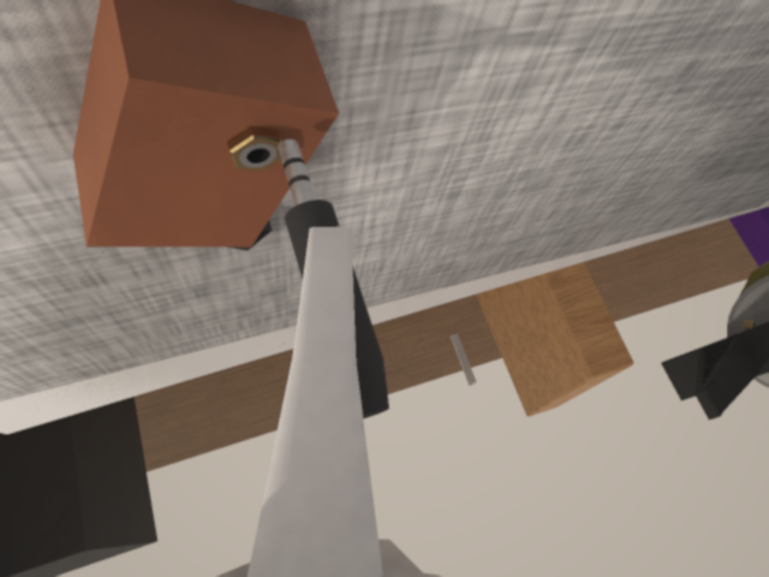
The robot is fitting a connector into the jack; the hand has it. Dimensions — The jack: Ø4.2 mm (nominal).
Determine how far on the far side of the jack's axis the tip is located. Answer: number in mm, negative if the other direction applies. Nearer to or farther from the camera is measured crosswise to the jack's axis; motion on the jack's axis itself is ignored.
-3
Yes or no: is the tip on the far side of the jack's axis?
No
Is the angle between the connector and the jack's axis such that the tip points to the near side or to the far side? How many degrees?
2 degrees to the near side
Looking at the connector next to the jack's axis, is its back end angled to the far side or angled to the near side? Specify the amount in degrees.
2 degrees to the far side
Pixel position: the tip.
[287, 143]
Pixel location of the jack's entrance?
[258, 155]
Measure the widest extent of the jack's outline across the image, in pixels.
24
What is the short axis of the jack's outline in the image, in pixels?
15
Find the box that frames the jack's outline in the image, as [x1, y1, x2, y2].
[246, 147, 270, 163]
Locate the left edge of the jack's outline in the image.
[246, 158]
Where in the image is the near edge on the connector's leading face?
[286, 139]
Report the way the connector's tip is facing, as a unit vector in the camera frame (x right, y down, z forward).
[-0.31, -0.89, 0.32]
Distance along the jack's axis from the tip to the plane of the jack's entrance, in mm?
1 mm
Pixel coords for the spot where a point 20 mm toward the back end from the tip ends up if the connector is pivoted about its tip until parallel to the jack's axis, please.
[319, 244]
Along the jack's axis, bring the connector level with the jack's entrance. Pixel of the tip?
[285, 137]
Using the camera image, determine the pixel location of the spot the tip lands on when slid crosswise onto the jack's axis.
[259, 161]
